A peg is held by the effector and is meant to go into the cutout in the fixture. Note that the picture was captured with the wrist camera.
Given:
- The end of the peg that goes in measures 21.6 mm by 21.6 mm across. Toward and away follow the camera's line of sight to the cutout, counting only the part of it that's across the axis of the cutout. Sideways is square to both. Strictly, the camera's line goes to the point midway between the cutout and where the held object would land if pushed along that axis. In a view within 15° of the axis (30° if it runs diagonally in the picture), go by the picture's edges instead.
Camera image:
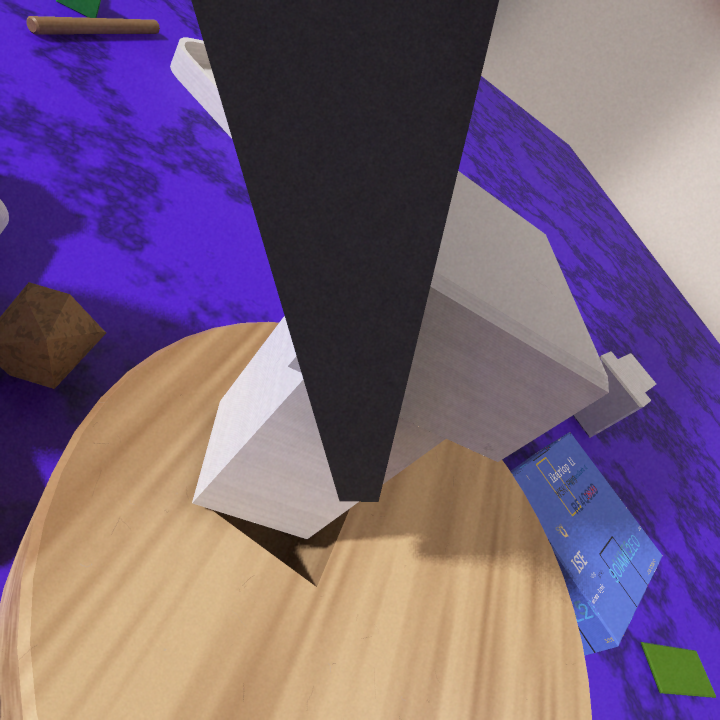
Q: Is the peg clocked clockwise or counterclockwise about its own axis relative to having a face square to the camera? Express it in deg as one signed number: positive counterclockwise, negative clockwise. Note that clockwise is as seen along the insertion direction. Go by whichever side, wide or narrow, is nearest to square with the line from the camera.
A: 29.9

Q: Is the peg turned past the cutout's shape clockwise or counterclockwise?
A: counterclockwise

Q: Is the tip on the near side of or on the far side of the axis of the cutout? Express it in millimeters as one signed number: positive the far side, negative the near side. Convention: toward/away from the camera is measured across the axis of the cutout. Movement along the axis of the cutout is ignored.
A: -2

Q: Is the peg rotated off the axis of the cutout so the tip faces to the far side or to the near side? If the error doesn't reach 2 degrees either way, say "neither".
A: neither

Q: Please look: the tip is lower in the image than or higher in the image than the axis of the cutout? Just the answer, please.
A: Higher

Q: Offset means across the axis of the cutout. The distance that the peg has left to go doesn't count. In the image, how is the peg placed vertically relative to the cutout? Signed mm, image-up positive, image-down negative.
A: +8 mm
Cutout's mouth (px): (292,500)
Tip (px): (262,467)
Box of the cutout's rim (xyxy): [212, 426, 356, 587]
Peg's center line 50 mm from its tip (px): (438,290)
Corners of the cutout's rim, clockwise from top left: (271,426), (356,492), (316,587), (212,510)
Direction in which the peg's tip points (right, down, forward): [-0.56, 0.57, 0.60]
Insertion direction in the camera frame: [-0.56, 0.57, 0.60]
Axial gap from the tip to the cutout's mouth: 3 mm
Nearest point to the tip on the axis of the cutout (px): (298,494)
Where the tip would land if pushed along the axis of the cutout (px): (256,473)
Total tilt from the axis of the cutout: 0.0 degrees
